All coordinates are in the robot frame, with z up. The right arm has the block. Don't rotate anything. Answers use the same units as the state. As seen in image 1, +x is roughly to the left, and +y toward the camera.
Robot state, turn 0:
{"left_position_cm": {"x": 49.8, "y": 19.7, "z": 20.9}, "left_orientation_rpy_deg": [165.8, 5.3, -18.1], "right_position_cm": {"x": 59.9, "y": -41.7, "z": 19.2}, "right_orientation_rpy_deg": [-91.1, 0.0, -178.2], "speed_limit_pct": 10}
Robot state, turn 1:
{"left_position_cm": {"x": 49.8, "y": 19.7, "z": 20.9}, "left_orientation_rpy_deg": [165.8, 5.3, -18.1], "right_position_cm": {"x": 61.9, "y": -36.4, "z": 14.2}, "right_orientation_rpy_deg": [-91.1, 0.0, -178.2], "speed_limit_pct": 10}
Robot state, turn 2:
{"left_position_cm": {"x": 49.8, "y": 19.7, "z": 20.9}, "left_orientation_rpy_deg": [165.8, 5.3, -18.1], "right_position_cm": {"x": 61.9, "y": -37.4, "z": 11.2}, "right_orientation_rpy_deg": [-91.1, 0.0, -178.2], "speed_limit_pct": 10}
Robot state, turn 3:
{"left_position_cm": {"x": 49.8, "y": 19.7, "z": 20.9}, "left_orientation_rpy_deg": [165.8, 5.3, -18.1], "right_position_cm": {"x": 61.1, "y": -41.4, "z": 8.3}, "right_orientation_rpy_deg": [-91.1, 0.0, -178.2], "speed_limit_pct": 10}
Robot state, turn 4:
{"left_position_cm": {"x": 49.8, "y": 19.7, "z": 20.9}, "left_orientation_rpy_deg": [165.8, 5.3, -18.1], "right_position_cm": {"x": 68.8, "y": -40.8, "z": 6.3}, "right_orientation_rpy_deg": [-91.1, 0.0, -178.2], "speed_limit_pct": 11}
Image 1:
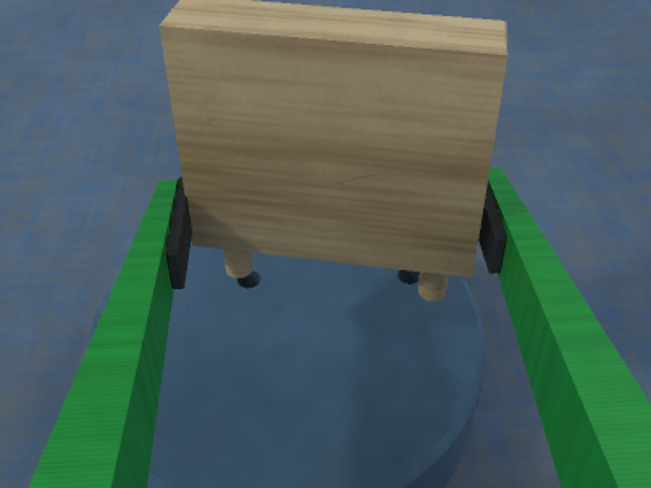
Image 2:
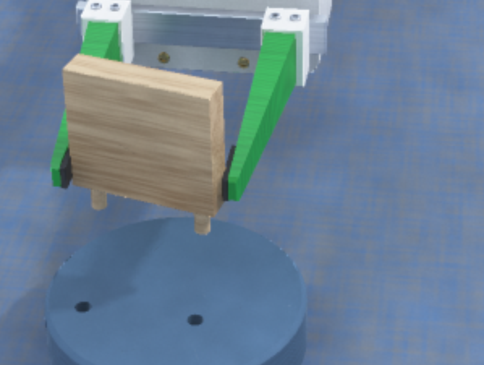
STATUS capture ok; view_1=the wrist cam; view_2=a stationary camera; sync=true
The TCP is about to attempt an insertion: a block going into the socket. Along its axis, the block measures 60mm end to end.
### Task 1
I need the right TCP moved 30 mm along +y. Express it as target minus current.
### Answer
{"x": 0.0, "y": 3.0, "z": 0.0}
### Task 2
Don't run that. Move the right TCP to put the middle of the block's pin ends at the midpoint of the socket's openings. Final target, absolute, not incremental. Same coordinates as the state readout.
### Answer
{"x": 68.8, "y": -43.1, "z": 3.9}
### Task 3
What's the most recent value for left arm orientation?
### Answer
[165.8, 5.3, -18.1]
